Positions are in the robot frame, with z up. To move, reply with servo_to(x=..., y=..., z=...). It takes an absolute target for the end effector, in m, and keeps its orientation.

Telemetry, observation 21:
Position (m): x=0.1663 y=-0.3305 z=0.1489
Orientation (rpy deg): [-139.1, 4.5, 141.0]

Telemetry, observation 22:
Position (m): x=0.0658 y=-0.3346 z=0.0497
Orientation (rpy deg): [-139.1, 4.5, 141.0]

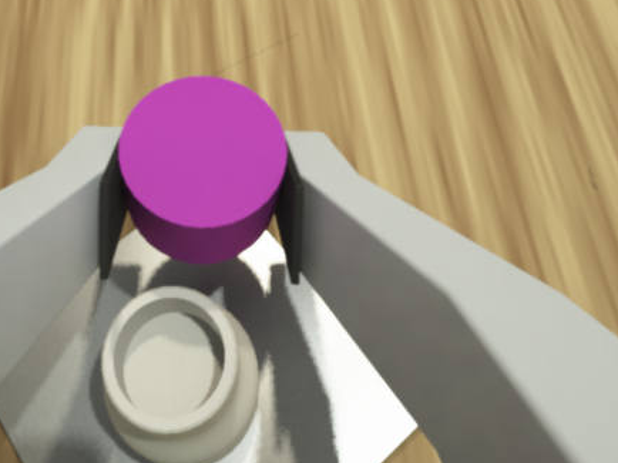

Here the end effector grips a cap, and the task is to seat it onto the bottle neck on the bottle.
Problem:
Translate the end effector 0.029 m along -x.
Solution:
servo_to(x=0.0368, y=-0.3346, z=0.0497)

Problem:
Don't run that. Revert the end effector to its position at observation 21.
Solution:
servo_to(x=0.1663, y=-0.3305, z=0.1489)
